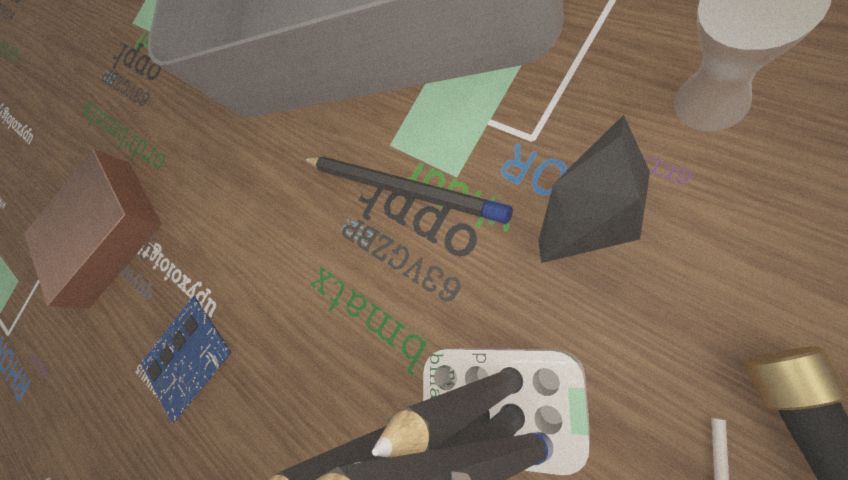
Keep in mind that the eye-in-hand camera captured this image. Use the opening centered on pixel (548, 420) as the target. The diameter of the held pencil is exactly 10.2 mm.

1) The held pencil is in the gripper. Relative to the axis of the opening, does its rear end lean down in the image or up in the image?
up

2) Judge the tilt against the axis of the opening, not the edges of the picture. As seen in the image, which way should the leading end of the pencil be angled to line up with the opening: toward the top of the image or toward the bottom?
top

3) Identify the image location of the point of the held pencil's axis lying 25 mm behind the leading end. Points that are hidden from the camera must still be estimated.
(526,451)

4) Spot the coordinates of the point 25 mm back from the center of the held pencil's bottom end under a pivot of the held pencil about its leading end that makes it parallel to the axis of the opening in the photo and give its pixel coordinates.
(530,465)

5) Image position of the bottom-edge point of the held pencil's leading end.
(540,458)

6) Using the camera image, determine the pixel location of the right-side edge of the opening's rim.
(562,421)

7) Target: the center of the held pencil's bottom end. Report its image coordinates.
(539,446)

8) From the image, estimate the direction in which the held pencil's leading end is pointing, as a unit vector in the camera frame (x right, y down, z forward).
[0.41, 0.36, 0.84]

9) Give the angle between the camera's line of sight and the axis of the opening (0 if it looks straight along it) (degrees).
11.8

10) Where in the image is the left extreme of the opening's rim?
(534,419)

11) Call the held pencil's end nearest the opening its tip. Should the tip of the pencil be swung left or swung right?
It should be swung left.

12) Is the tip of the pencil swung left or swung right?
It's swung right.

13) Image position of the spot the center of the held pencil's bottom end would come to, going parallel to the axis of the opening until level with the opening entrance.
(543,438)

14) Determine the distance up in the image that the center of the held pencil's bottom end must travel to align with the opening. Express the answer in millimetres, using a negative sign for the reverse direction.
7.0

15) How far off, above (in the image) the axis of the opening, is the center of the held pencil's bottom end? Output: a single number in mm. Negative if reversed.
-7.0
